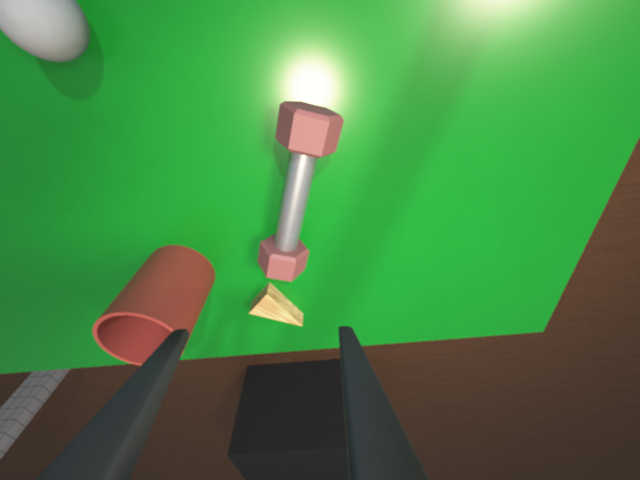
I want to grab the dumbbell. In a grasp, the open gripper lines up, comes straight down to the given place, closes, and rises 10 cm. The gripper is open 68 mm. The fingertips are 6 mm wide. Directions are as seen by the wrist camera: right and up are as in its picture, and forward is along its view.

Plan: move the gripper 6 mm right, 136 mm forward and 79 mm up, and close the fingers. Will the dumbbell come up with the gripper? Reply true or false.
true

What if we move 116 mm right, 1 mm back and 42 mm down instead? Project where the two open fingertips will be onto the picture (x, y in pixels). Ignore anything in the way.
(446, 425) and (598, 422)

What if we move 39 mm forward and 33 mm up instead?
(219, 254) and (334, 251)

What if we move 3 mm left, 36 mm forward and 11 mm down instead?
(212, 331) and (330, 328)

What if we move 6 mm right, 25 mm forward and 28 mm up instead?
(221, 264) and (346, 262)
